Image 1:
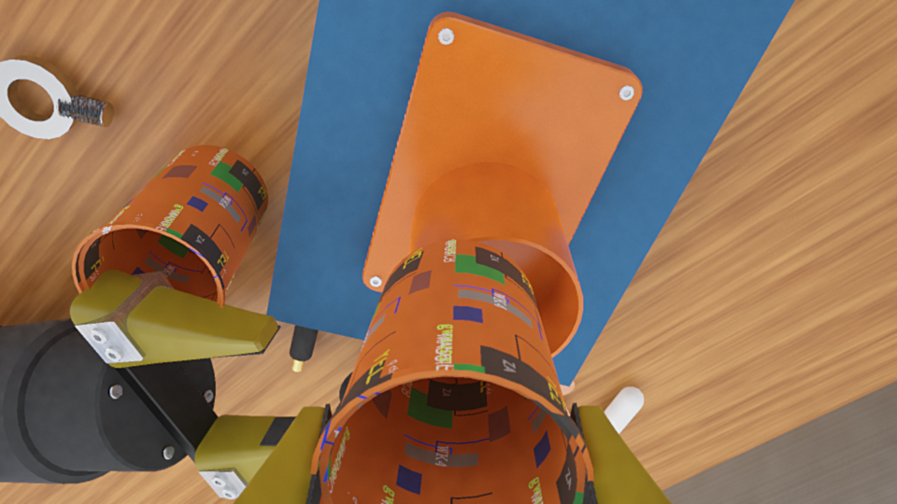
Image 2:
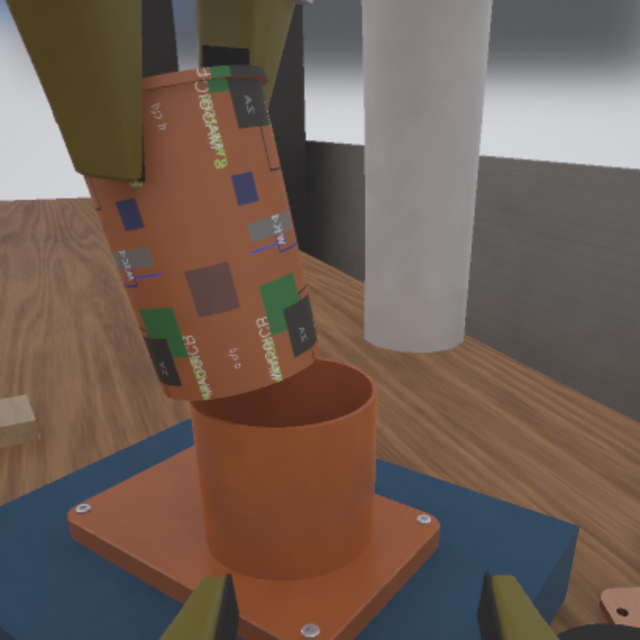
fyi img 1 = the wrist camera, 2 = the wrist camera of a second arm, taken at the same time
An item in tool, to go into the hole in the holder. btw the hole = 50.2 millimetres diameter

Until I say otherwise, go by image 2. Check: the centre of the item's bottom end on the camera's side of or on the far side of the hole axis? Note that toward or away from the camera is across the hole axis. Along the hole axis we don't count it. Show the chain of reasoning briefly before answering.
Image 2: tip at x=242, y=367, hole at x=284, y=388
Image 1: tip at x=457, y=312, hole at x=492, y=312
Let g be the gap along the axis, d the offset away from image 2's camera, and s the offset to the right in image 2
s ≈ -11.0 mm
In image 2 it looks 5.8 mm out along the axis: 0.92 g + 0.39 d + 0.01 s = 5.8
In image 1 it looks -9.5 mm across the axis (right is positive): 0.94 d + 0.35 s = -9.5
Solving: g = 9.0 mm, d = -6.0 mm
Answer: camera's side

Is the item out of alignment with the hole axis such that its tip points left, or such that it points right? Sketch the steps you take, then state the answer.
Tip at x=242, y=367
50 mm back along its center line: x=185, y=170
If it were straight, that would be at x=227, y=166
The difference has a component of 44.2 px left
At about 4.37 px/mm, that's 44.2 / 4.37 = 10.1 mm
Its rear end leans asin(10.1 / 50) = 12° that way, so its tip points right
Answer: right

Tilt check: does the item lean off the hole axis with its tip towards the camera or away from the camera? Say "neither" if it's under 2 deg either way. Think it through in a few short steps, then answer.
If it were straight, the item would be seen about 69° from end-on
It's seen about 74° from end-on
Its rear end leans 74 - 69 = 5° away from the camera, so its tip points towards the camera
Answer: towards
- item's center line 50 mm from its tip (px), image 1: x=453, y=429
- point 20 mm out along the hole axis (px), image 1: x=496, y=360
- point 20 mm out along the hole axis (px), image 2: x=281, y=319
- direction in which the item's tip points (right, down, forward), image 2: [0.20, 0.90, 0.38]
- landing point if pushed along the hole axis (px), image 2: x=244, y=398
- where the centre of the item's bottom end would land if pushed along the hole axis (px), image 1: x=457, y=292

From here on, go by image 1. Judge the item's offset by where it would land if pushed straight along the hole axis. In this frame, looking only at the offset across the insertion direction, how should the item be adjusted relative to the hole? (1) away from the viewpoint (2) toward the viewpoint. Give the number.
1

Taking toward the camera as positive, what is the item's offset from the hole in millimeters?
7.8 mm
